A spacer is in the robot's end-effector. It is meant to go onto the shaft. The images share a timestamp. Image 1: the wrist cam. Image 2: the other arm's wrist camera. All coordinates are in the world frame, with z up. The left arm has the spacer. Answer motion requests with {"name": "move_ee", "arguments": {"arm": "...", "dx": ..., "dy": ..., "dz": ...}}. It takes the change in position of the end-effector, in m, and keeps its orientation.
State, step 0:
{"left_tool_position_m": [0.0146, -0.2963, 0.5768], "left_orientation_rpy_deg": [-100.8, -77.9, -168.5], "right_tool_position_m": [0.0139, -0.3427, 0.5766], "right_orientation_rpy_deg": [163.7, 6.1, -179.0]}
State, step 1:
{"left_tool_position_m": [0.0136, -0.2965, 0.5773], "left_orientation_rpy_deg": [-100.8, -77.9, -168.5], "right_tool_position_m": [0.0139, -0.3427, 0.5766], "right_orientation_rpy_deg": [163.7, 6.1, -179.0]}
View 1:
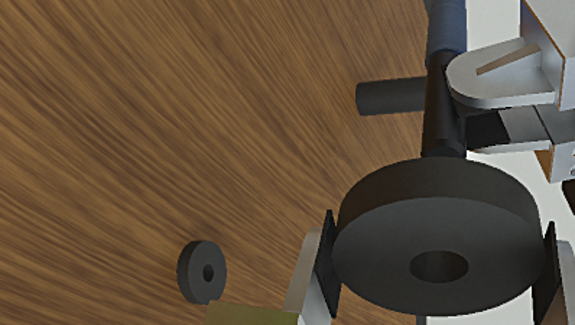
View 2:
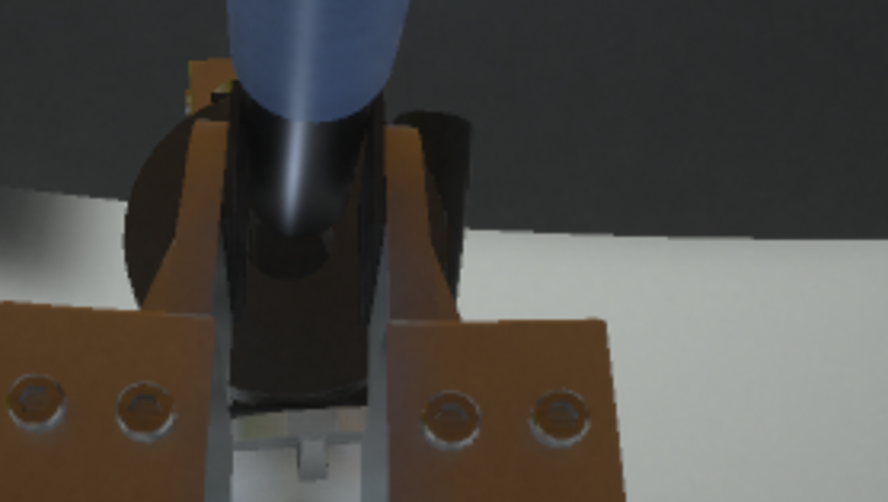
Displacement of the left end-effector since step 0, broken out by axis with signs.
[-0.0010, -0.0002, 0.0005]
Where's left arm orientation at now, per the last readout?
[-100.8, -77.9, -168.5]
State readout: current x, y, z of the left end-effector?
[0.0136, -0.2965, 0.5773]
